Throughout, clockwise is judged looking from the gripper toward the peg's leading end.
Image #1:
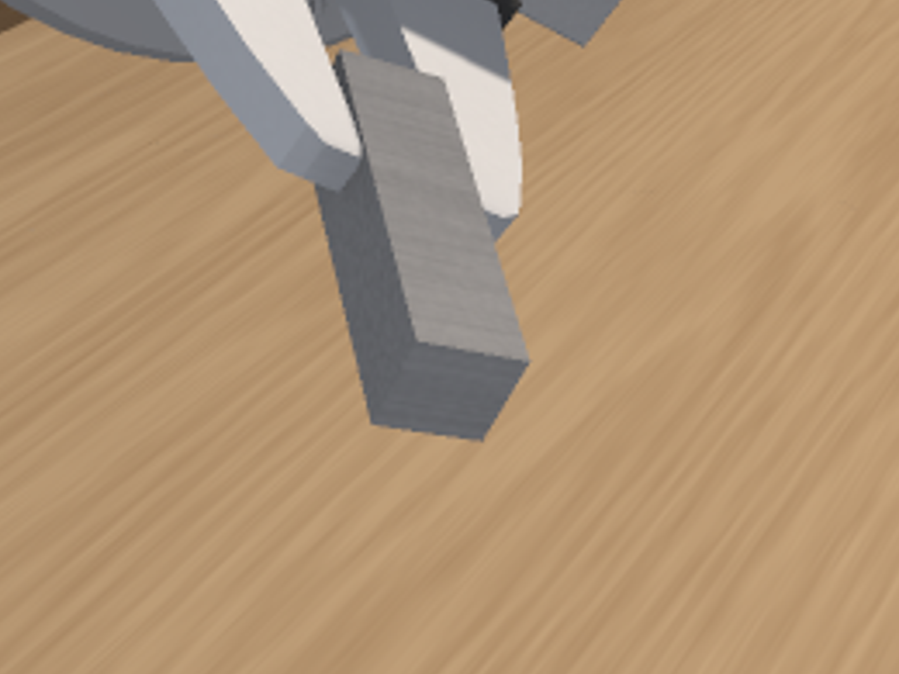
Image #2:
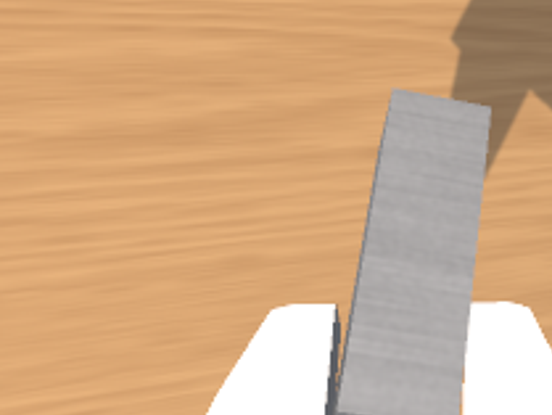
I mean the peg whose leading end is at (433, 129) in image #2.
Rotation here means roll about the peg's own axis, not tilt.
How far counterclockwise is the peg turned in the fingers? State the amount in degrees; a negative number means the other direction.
-13

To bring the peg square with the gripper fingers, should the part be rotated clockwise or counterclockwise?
counterclockwise
